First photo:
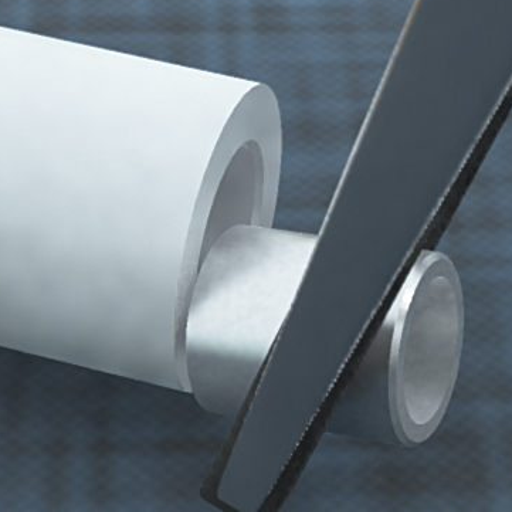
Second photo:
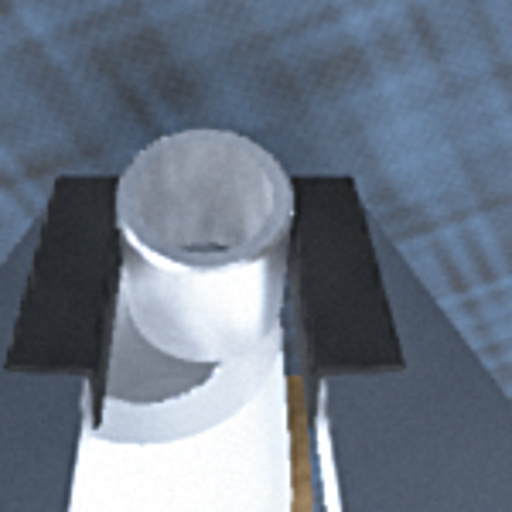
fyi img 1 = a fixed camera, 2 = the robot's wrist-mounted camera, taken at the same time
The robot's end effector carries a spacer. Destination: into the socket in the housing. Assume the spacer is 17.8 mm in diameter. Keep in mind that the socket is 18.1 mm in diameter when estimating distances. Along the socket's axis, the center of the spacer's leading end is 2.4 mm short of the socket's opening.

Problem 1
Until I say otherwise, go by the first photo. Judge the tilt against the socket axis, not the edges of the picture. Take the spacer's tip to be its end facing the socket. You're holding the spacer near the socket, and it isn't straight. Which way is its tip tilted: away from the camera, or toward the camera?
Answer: away
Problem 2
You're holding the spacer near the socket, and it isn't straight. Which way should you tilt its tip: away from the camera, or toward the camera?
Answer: toward
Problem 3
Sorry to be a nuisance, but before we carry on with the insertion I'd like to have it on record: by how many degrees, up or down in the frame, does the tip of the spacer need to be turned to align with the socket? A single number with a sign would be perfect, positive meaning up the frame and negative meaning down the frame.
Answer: +4°
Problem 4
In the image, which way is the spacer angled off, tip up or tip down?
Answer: Tip down
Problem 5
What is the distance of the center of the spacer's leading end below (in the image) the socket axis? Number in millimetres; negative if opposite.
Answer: 7.4
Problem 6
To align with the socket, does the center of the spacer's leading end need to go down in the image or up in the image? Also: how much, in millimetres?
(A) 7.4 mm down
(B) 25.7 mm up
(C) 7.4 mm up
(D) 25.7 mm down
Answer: C
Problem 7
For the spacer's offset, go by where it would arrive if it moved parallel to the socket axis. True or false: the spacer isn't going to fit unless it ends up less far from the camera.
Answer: False
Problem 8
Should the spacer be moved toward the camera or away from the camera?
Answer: away from the camera
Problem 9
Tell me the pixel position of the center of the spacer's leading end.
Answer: (229, 318)
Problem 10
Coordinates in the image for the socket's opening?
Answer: (230, 238)
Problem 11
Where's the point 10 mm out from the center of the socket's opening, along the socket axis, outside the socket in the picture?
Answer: (330, 261)
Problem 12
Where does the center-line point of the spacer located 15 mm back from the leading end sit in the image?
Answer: (377, 341)
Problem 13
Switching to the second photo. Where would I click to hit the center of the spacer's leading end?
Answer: (204, 292)
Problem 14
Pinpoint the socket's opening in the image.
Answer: (148, 334)
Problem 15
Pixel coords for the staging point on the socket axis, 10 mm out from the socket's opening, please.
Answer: (136, 280)
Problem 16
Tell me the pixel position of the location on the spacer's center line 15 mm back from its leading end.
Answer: (204, 224)
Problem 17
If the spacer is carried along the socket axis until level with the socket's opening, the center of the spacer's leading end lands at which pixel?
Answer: (206, 305)
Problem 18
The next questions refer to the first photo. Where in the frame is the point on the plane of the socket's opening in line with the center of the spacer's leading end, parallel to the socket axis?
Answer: (205, 312)
